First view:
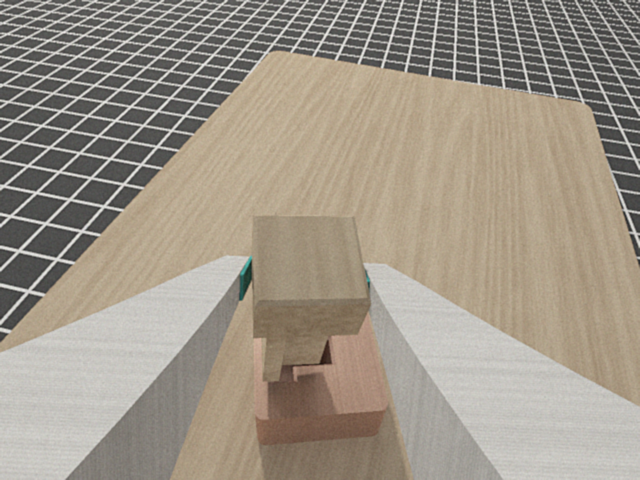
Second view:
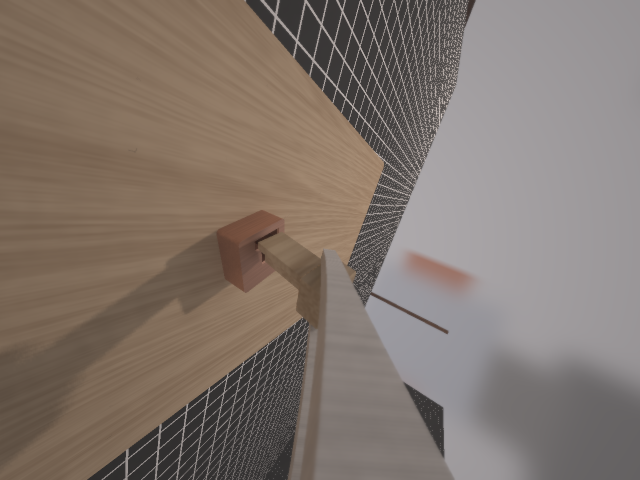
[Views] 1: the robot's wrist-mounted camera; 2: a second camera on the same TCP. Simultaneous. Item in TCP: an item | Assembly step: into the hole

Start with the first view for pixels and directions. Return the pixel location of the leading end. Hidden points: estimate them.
[289, 353]
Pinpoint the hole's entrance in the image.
[301, 352]
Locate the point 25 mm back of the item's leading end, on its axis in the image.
[297, 316]
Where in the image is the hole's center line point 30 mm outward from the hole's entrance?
[304, 296]
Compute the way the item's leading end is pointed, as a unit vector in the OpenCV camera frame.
[-0.13, 0.61, 0.78]
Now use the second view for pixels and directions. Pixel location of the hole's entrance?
[267, 247]
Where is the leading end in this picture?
[269, 247]
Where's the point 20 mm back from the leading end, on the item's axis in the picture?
[291, 264]
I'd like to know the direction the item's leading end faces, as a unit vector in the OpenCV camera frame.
[-0.74, -0.49, 0.47]
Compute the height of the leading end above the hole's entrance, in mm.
5
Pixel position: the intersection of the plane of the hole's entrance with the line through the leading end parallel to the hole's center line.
[263, 244]
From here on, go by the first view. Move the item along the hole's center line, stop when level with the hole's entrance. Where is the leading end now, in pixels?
[289, 361]
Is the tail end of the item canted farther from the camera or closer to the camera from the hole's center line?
Closer
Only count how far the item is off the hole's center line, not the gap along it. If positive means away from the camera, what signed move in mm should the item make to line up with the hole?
+4 mm
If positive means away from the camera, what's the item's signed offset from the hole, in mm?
-4 mm
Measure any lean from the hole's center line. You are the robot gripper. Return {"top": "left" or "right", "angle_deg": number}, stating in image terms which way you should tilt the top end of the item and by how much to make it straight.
{"top": "left", "angle_deg": 4}
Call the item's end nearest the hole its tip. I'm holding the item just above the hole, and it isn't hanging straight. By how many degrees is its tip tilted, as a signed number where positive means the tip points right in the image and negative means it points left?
-4°
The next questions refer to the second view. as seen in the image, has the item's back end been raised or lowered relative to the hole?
it's been lowered.
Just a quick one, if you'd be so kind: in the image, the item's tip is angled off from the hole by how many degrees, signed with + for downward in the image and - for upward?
-8°
